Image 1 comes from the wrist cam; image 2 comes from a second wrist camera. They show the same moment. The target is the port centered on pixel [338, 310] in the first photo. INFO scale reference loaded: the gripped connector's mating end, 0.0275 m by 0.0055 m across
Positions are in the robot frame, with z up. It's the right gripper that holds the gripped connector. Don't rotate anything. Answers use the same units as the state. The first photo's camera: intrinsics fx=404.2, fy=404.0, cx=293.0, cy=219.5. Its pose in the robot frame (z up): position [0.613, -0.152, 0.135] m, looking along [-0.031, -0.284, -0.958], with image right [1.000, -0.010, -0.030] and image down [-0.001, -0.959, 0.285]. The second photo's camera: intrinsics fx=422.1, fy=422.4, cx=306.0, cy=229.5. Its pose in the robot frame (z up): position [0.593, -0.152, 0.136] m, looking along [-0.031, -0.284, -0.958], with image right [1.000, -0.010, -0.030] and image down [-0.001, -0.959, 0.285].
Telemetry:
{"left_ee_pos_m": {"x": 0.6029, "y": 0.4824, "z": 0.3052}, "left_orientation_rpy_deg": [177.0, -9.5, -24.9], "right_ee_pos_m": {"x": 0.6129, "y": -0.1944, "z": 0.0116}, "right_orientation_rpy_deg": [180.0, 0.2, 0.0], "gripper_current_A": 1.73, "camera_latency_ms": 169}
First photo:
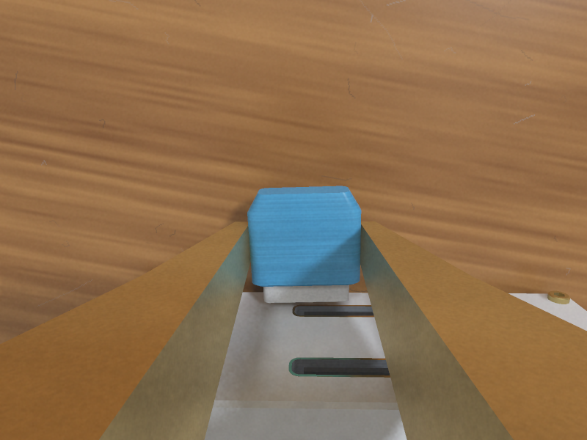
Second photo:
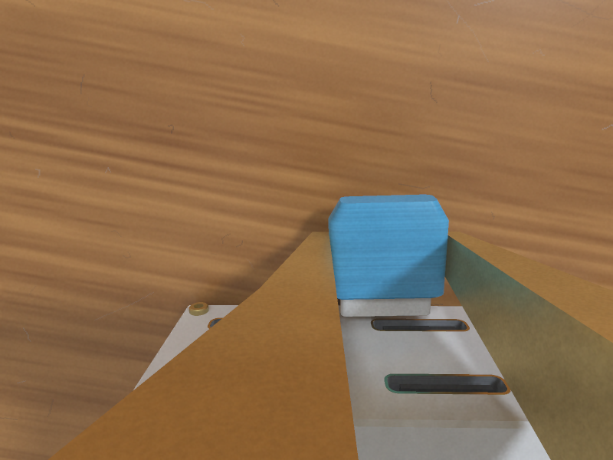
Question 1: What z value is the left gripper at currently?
0.3052 m

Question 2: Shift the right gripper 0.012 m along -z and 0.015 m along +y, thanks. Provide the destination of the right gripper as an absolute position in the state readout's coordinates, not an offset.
{"x": 0.6129, "y": -0.1794, "z": -0.0004}

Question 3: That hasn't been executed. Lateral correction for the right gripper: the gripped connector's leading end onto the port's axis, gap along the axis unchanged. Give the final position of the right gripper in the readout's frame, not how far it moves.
{"x": 0.6232, "y": -0.1944, "z": 0.0144}
